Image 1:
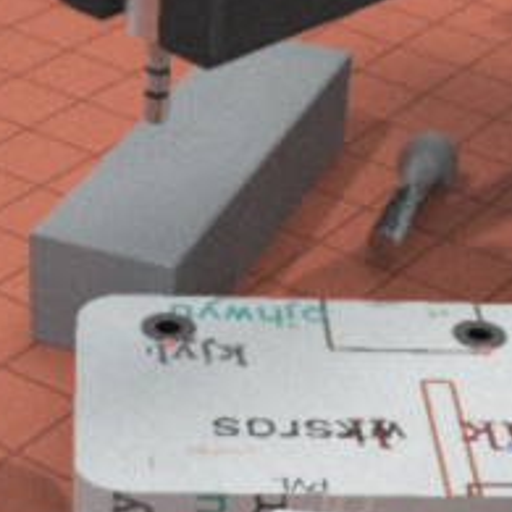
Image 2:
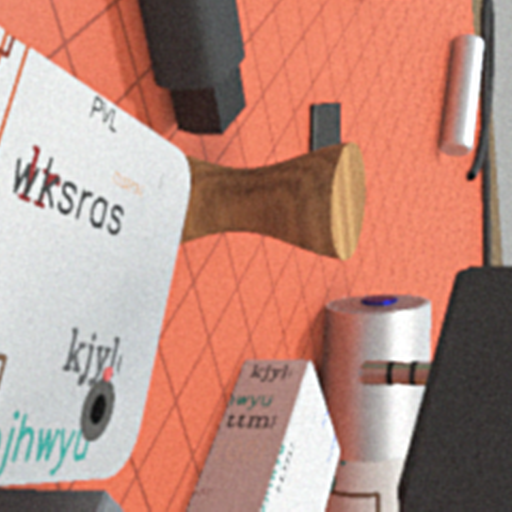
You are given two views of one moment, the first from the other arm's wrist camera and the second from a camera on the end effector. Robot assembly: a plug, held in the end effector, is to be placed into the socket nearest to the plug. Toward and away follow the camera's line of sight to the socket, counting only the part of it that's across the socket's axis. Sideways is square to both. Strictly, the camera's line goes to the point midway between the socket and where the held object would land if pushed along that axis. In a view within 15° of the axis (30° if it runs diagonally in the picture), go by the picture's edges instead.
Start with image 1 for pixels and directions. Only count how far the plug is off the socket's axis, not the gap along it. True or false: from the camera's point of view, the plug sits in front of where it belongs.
True
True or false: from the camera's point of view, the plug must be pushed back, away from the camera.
True
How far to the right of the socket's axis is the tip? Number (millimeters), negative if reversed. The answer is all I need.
-3
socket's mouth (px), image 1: (168, 327)
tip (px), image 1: (155, 121)
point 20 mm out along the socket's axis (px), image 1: (173, 212)
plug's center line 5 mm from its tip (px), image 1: (157, 88)
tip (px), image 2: (361, 372)
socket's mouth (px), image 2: (97, 409)
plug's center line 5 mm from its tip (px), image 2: (393, 373)
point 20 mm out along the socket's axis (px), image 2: (232, 410)
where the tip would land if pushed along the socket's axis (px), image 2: (118, 370)
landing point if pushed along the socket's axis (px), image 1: (146, 346)
